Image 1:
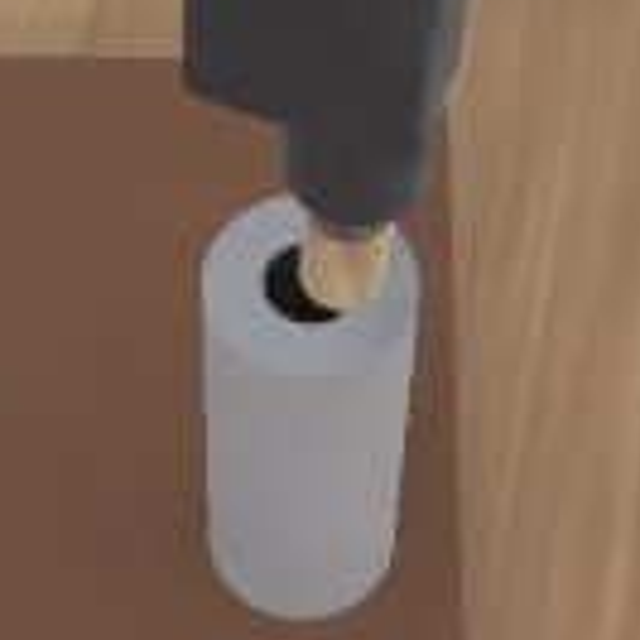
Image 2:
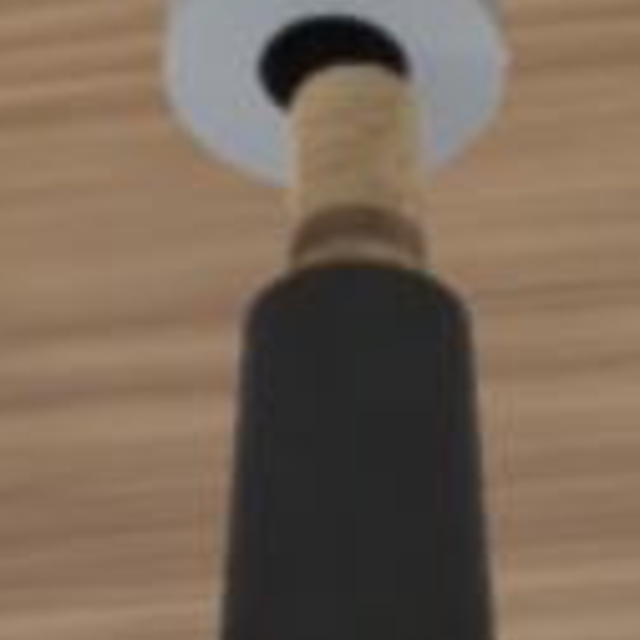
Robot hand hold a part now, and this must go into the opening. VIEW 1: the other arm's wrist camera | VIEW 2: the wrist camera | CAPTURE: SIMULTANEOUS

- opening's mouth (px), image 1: (310,283)
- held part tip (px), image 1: (341,275)
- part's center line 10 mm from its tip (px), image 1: (350,200)
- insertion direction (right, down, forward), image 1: [-0.02, 0.57, 0.82]
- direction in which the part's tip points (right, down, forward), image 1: [-0.06, 0.58, 0.81]
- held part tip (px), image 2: (357,110)
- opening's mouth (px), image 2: (333,71)
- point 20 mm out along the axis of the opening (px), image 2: (320,384)
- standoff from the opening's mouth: 0.6 mm
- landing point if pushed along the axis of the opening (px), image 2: (357,101)
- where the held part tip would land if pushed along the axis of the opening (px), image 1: (341,279)
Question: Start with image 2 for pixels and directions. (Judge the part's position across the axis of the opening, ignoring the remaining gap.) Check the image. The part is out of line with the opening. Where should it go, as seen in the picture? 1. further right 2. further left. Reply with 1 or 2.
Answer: 2
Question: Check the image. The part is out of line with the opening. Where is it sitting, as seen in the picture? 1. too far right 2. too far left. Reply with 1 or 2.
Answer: 1
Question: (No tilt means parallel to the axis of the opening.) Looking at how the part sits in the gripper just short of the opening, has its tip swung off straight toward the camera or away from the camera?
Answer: Its tip has swung 2° toward the camera.
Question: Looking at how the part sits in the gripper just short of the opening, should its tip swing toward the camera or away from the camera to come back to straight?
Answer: Its tip should swing 2° away from the camera.
